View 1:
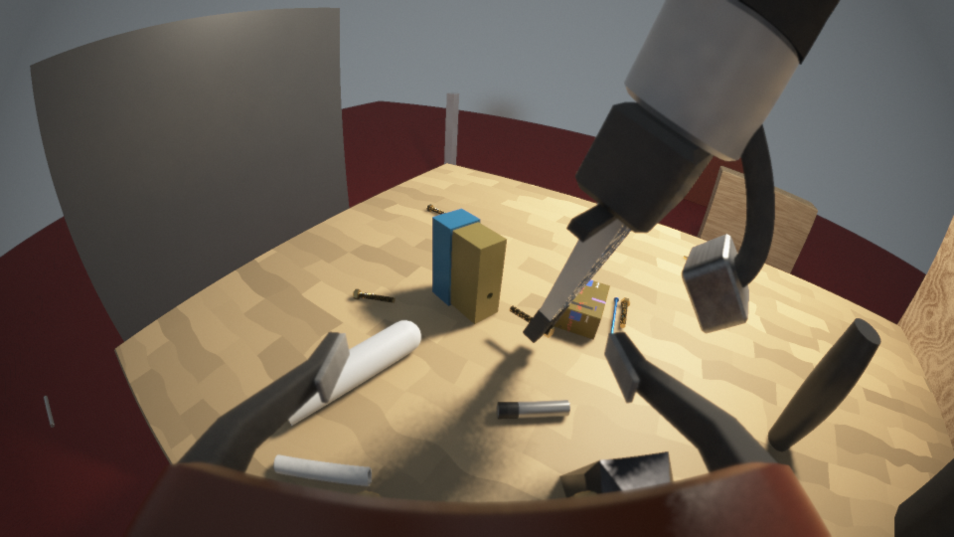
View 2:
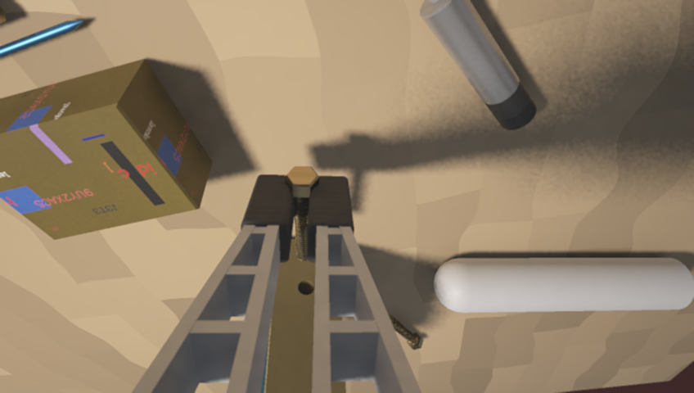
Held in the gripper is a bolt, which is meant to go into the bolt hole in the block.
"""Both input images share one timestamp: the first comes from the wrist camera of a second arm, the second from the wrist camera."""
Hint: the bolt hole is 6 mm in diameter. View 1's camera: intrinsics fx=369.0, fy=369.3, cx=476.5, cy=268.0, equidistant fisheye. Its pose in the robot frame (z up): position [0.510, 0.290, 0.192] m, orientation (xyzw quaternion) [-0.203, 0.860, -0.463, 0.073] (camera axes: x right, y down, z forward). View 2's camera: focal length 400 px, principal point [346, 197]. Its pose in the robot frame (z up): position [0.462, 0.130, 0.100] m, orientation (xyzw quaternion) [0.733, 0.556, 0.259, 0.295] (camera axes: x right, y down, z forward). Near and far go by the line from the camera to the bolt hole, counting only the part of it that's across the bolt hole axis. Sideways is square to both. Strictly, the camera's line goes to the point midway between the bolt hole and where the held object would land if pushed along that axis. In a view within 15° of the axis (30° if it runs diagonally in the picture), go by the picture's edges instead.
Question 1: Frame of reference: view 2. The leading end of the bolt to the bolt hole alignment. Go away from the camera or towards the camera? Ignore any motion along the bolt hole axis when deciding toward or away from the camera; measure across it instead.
away
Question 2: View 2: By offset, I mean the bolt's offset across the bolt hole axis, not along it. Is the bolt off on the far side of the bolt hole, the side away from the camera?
No
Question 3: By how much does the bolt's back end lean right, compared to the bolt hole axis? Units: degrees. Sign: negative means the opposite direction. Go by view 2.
-7
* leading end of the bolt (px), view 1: [511, 308]
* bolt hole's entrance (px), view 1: [489, 296]
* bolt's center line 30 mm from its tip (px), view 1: [545, 328]
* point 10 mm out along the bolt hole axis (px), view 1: [498, 303]
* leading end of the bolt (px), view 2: [304, 255]
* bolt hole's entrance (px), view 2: [306, 287]
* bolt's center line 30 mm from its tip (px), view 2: [302, 189]
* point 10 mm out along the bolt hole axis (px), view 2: [309, 272]
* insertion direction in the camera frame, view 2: [-0.19, 0.69, 0.70]
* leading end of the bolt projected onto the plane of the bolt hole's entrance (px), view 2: [297, 287]
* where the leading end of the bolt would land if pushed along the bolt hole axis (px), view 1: [492, 294]
